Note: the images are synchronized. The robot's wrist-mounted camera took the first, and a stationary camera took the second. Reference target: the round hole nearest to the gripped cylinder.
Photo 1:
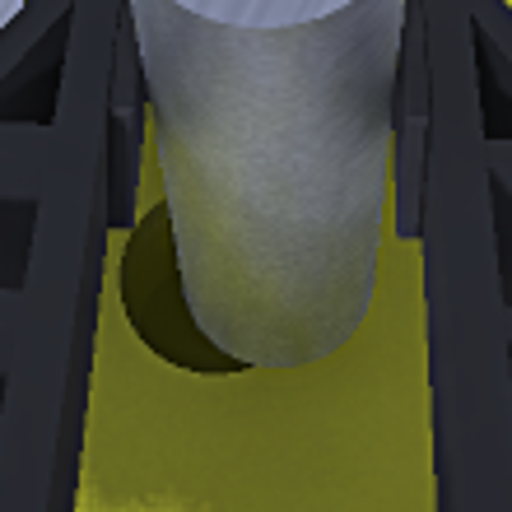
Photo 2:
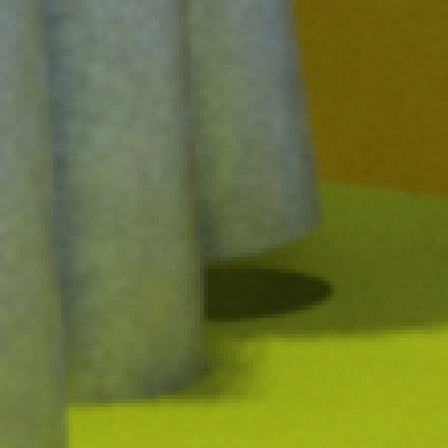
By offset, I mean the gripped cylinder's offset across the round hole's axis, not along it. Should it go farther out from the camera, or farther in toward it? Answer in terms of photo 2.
Farther in toward the camera, 5 mm.
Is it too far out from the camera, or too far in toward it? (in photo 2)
Too far out from the camera, 5 mm.
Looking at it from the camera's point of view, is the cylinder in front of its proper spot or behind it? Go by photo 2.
behind
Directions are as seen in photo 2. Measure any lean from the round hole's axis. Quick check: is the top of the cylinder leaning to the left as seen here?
Yes.
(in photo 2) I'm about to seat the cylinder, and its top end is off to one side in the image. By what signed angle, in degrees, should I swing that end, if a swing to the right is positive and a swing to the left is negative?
6°
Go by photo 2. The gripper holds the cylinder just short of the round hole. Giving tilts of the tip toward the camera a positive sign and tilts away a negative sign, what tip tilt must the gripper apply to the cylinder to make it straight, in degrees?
+2°
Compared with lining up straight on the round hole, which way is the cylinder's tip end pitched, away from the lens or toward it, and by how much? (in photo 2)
Away from the lens, 2°
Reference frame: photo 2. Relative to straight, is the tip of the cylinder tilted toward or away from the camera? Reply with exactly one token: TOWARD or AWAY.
AWAY
